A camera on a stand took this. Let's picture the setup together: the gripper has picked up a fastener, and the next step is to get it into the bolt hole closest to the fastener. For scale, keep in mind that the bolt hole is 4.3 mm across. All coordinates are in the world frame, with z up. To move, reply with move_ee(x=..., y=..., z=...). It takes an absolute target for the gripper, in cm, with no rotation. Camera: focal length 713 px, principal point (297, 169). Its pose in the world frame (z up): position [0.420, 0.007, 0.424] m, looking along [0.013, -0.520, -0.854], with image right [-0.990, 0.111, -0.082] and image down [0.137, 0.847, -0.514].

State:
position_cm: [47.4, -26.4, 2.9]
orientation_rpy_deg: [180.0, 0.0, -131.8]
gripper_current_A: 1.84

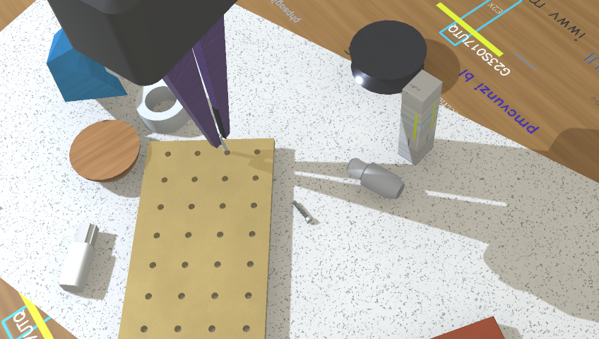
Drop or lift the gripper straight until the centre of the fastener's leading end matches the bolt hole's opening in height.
move_ee(x=47.4, y=-26.4, z=2.5)
